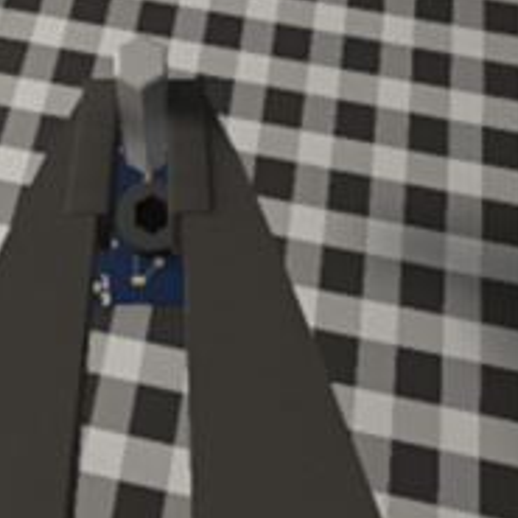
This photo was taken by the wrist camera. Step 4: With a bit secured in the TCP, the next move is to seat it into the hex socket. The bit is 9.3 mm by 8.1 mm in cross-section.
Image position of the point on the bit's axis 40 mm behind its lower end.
[142, 83]
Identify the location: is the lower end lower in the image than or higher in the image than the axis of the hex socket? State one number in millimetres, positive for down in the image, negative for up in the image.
-4.9
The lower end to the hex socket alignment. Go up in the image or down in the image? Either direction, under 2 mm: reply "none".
Down
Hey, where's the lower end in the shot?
[147, 152]
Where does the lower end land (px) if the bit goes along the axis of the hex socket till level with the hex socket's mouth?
[150, 193]
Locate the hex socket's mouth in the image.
[152, 214]
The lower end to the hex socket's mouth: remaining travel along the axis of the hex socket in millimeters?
Can't tell exactly when looking along the axis: about 25 to 47 mm. A look from the side would settle it.
